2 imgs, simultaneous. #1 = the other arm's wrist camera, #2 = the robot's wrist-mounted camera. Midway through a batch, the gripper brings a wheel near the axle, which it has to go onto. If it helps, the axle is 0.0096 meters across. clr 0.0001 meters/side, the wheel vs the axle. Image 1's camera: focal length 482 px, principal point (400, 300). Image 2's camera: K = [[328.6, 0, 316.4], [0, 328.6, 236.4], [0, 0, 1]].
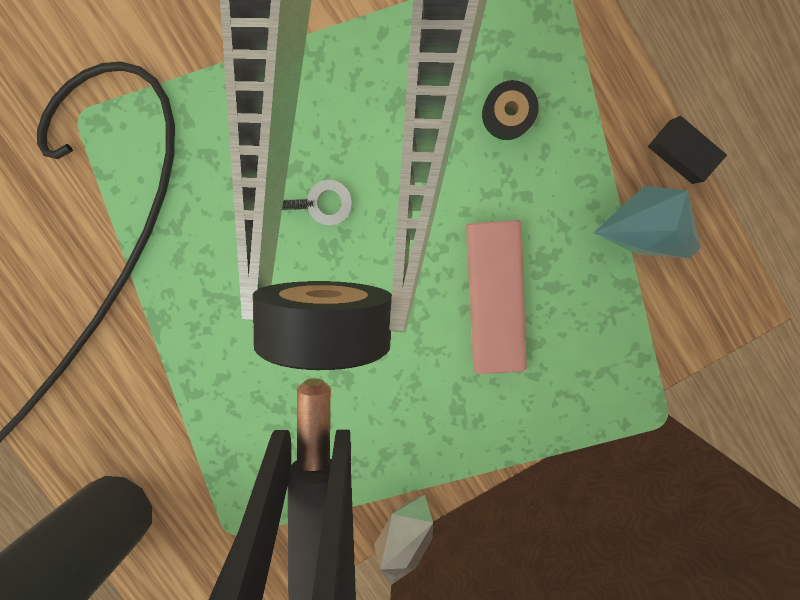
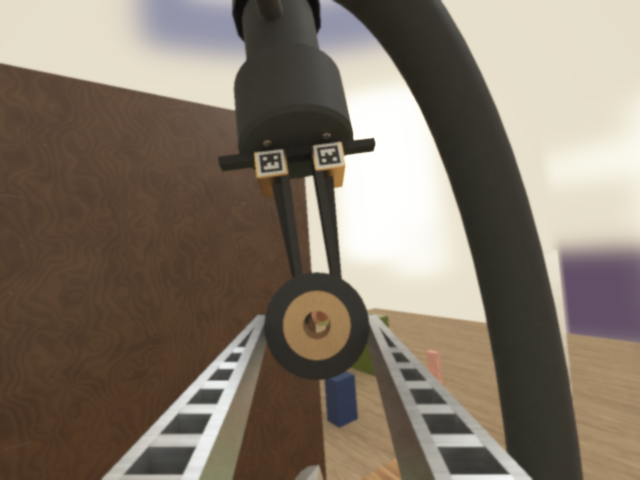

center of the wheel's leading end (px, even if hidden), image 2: (316, 319)
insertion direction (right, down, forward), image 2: [0.00, 0.13, 0.99]
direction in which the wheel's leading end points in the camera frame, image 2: [0.00, 0.13, 0.99]
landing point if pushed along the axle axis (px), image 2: (316, 317)
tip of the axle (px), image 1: (313, 382)
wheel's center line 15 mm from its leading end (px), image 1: (324, 294)
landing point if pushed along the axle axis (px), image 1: (323, 381)
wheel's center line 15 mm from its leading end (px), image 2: (316, 324)
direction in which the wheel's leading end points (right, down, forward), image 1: [-0.04, 0.98, 0.22]
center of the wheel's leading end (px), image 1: (323, 347)
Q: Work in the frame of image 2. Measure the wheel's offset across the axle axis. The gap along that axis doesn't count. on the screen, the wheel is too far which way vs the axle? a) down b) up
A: a
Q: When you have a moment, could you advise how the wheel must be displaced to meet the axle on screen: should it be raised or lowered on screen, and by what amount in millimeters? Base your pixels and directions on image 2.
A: Raised, 0.7 mm
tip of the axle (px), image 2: (322, 315)
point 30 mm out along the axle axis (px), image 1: (314, 278)
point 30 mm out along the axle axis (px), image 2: (324, 324)
